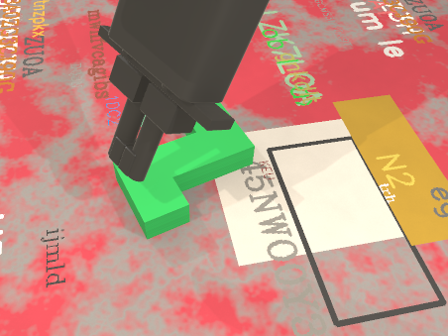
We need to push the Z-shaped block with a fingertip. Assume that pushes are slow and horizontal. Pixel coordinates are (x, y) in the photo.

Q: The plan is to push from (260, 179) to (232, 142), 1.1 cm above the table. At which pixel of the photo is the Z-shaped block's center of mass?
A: (185, 163)

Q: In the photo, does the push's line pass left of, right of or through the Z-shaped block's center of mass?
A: Right of it

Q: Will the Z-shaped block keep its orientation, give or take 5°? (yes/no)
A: no
